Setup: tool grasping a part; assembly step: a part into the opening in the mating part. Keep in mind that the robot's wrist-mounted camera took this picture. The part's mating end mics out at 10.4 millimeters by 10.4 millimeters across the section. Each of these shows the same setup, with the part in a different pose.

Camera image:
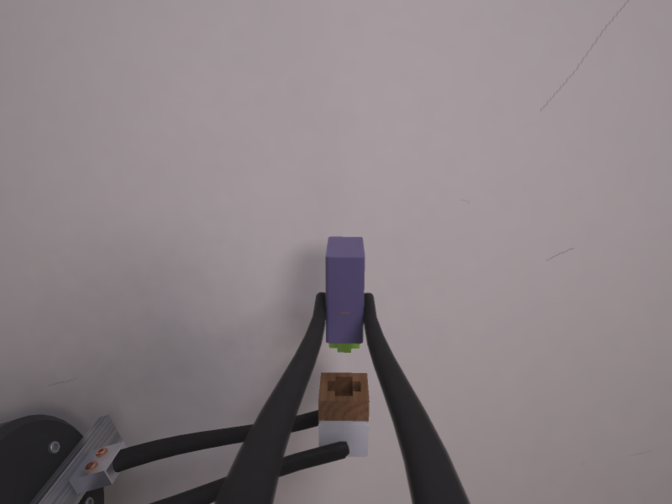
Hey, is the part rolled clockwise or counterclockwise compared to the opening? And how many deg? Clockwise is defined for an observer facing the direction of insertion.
0 degrees
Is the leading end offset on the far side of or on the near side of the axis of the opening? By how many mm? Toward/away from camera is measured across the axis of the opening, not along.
0.0 mm
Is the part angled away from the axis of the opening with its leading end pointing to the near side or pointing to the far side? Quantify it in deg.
0 degrees

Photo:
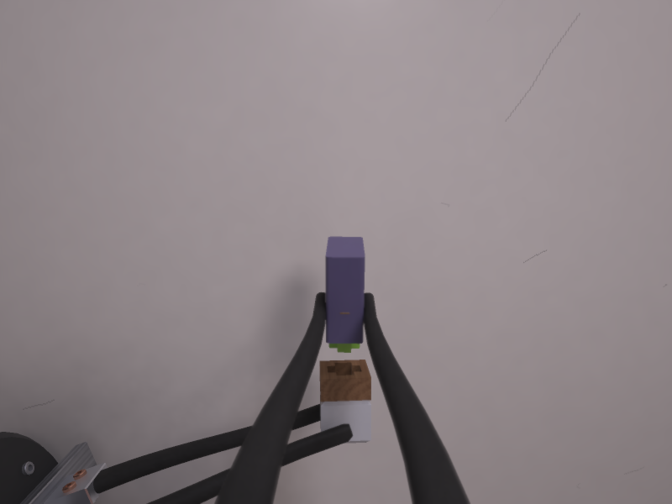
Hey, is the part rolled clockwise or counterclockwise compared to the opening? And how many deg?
Clockwise, 4 degrees
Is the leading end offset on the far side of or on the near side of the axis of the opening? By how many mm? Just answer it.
Near side, 4.1 mm
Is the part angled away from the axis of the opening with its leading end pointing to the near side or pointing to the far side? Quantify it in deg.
Far side, 10 degrees

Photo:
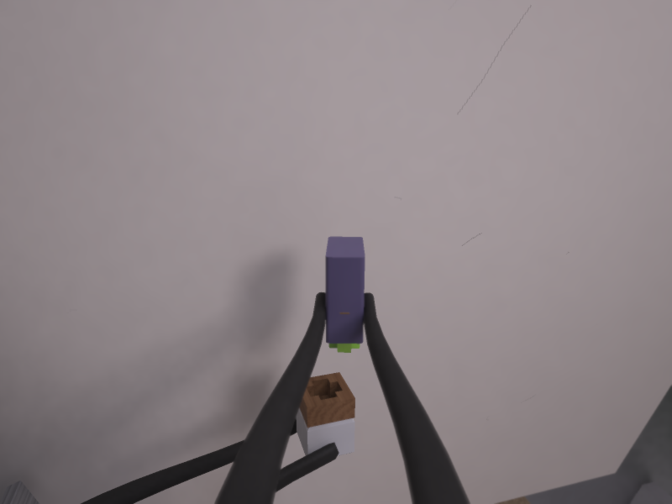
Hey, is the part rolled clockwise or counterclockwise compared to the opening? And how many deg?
Clockwise, 19 degrees
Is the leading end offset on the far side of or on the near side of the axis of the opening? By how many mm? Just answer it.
Near side, 0.8 mm
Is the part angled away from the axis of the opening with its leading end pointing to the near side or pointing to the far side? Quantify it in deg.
0 degrees
